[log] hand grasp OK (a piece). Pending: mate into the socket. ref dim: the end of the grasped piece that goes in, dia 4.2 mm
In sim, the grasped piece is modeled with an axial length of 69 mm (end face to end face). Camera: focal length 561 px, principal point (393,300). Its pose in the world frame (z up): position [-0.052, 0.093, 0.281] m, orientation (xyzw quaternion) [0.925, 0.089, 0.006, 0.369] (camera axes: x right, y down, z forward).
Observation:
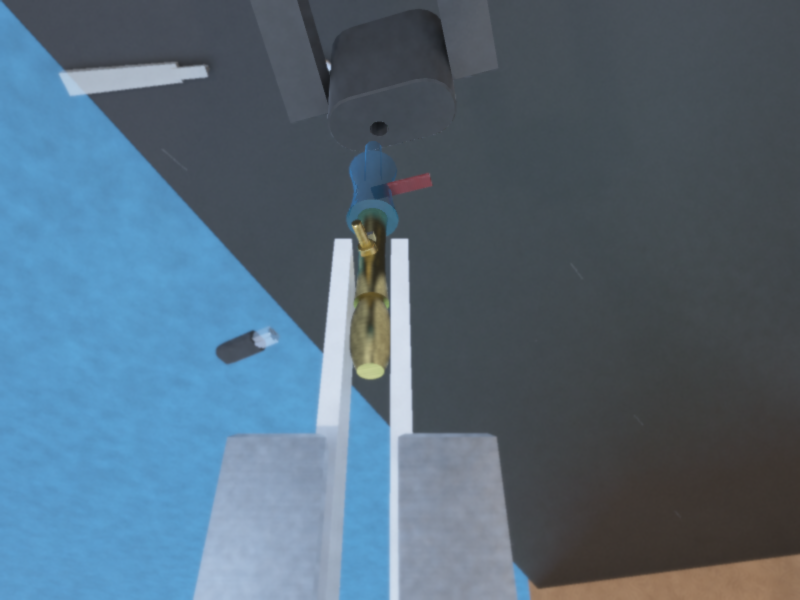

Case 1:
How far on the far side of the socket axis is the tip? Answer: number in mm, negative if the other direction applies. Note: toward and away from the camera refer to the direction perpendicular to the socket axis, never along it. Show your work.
Tip at (373,147), socket at (379,129)
Gap along the axis ≈ 7.1 mm
Pushed straight in, it lands at (373,129)
Its miss has a component of 0.0 px towards the camera
Scale that way ≈ 3.07 px/mm
Offset = 0.0 / 3.07 = 0.0 mm
Final answer: 0.0

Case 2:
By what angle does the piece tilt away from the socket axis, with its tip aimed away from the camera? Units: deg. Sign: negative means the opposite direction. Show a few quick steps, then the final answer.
If it were straight, the piece would be seen about 41° from end-on
It's seen about 33° from end-on
Its tail end leans 41 - 33 = 8° towards the camera, so its tip points away from the camera
Final answer: 8

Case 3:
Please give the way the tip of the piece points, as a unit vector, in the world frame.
[-0.08, 0.08, -0.99]

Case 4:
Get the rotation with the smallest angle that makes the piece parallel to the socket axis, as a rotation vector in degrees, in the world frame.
[8, 2, 0]

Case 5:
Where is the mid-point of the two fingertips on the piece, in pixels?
(372,269)

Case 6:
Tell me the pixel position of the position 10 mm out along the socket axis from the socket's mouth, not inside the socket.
(379,155)

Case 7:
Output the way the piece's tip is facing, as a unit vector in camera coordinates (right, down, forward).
[-0.02, -0.75, 0.66]

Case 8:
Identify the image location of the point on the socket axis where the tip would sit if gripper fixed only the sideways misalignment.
(379,147)

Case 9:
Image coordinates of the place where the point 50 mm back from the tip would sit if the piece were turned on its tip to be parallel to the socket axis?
(375,312)

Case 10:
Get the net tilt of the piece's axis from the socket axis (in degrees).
8 degrees

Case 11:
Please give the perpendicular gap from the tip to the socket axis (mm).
1.6 mm
